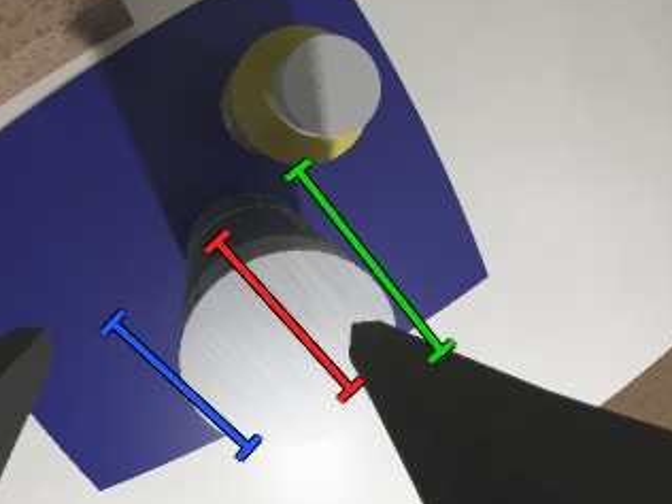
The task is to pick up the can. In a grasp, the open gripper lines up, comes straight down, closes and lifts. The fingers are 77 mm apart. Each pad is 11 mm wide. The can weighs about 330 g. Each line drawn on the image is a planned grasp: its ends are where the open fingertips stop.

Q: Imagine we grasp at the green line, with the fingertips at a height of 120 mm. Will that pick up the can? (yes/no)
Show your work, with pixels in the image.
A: Open fingertips: [298, 169] and [441, 351]
Way in: clear.
The fingers overlap it by 2 mm from their tips.
They only catch its edge, so the first finger pushes it aside.
Answer: no
